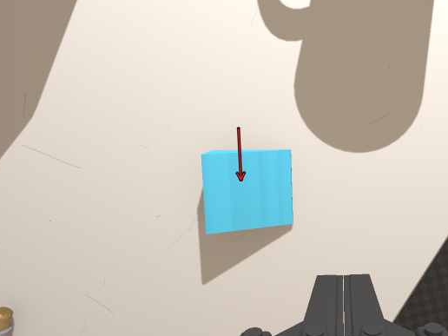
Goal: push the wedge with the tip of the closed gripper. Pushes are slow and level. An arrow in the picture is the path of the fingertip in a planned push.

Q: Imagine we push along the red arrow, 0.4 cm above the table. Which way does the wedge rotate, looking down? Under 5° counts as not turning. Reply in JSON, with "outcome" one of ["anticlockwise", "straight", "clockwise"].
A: {"outcome": "straight"}
